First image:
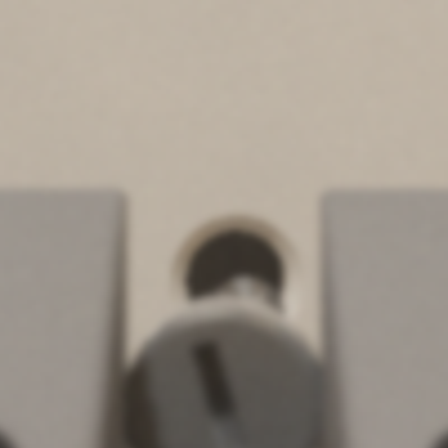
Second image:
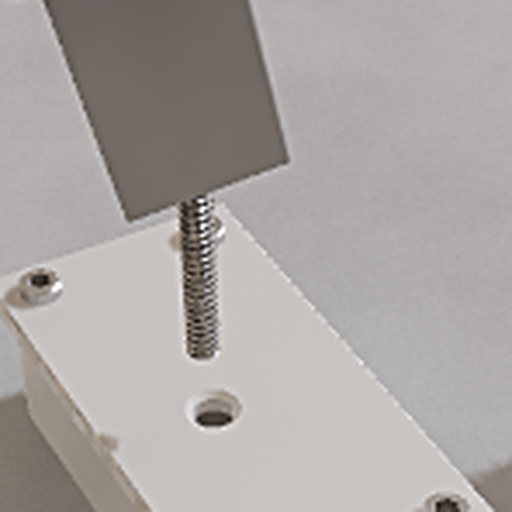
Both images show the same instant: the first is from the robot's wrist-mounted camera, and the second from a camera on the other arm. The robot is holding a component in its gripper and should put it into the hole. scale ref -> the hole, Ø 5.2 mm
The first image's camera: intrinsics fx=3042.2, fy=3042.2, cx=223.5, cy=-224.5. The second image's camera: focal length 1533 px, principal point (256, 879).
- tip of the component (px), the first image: (246, 319)
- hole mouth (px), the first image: (236, 282)
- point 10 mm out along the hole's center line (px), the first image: (247, 302)
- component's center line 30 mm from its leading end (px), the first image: (225, 402)
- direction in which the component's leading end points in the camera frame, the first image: [0.03, 0.07, 1.00]
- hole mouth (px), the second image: (213, 408)
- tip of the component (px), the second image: (203, 351)
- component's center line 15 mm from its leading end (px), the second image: (197, 229)
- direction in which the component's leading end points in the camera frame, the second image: [0.02, 0.59, 0.80]
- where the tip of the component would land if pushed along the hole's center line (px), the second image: (205, 409)
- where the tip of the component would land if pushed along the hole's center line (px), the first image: (237, 301)

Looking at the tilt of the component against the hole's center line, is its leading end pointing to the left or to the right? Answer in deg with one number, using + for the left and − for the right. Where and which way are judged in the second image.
-1

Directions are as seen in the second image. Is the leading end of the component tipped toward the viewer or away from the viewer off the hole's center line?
toward
